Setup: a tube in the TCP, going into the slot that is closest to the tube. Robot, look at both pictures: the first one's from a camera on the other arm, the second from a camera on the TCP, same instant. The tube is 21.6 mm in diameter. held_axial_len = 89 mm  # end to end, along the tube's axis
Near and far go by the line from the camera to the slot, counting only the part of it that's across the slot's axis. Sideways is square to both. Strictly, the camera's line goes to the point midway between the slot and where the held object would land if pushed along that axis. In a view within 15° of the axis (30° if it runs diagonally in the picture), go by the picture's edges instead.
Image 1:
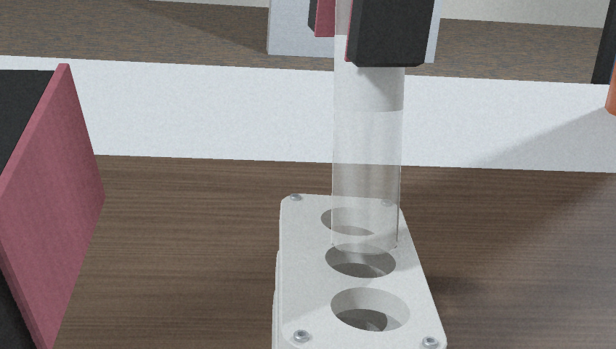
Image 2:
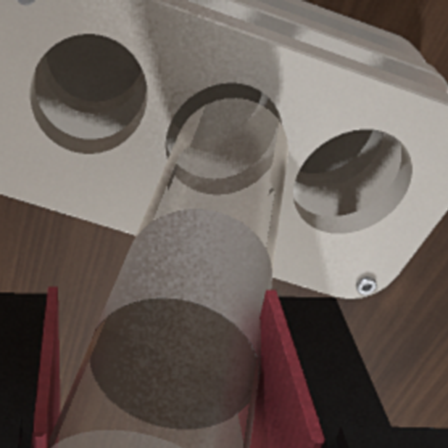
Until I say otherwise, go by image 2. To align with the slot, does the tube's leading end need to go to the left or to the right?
Left

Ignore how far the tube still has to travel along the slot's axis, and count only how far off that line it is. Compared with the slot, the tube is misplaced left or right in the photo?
Right

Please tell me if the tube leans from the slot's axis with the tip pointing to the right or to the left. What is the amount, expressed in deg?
Right, 11°

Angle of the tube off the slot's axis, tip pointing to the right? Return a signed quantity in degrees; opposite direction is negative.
11
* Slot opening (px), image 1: (360, 259)
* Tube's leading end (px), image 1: (364, 245)
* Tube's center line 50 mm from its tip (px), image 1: (368, 90)
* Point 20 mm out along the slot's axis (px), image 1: (367, 204)
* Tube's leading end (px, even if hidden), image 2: (230, 152)
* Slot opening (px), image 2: (223, 142)
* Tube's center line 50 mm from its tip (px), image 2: (191, 295)
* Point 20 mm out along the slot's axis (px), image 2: (232, 187)
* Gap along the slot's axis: 5.6 mm
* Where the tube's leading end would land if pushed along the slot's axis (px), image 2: (228, 140)
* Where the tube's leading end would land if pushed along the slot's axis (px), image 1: (362, 261)
